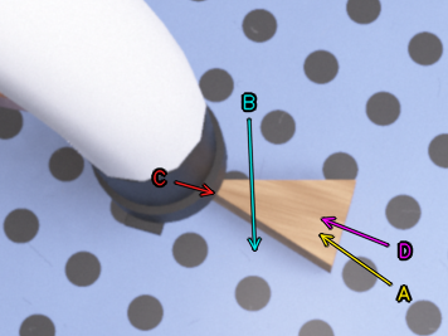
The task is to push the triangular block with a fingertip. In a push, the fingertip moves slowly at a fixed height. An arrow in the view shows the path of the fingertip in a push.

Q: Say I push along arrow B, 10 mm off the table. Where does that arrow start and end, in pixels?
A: From (249, 119) to (254, 249)

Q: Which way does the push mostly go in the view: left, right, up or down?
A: down

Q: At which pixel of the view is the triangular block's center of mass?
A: (294, 214)

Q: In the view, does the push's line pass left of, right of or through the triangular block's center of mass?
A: Left of it

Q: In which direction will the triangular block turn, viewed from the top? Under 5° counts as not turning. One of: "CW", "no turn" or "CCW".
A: CCW
